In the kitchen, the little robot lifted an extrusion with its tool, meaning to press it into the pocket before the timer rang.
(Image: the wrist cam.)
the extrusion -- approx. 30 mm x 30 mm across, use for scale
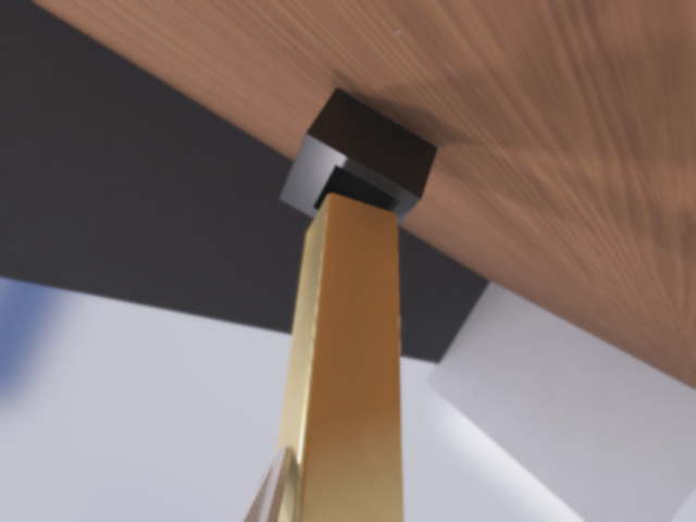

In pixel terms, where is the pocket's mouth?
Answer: (353,204)
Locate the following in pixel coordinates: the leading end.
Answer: (350,225)
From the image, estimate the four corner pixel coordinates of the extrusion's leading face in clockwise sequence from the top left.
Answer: (329,192), (398,214), (367,253), (305,235)
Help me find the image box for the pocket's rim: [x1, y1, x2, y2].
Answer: [312, 163, 400, 239]
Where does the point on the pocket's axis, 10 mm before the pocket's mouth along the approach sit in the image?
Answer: (346,220)
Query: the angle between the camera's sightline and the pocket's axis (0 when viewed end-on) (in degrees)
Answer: 47
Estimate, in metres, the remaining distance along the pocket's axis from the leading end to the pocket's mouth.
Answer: 0.0148 m
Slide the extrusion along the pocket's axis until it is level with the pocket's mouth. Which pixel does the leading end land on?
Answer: (360,202)
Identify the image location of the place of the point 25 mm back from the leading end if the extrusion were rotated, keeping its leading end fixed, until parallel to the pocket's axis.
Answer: (329,271)
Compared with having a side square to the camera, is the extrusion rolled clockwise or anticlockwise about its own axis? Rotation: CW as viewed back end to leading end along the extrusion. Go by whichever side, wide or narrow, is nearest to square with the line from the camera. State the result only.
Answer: Clockwise
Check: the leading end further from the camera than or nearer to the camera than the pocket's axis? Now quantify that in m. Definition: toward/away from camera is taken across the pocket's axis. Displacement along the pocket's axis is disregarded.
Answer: 0.0032 m nearer
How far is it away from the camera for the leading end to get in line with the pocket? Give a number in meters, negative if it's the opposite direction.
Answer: 0.0032
